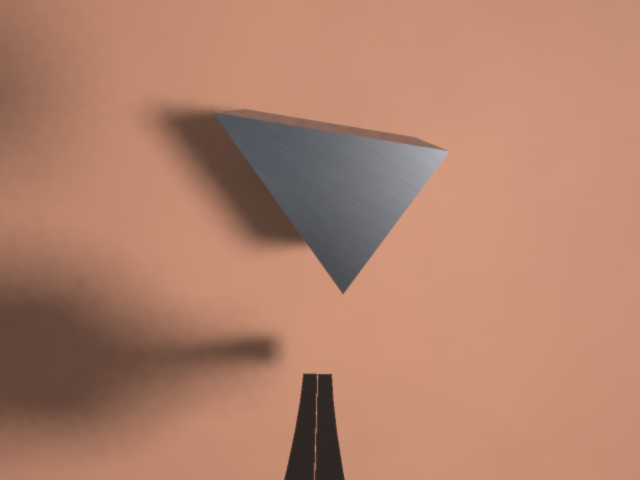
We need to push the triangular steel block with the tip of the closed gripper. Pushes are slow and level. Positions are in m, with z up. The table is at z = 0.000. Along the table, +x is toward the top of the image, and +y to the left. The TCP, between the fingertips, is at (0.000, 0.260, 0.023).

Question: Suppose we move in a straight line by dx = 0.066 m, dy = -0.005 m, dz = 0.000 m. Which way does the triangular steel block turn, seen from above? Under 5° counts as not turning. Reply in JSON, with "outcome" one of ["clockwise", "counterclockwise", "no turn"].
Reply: {"outcome": "counterclockwise"}
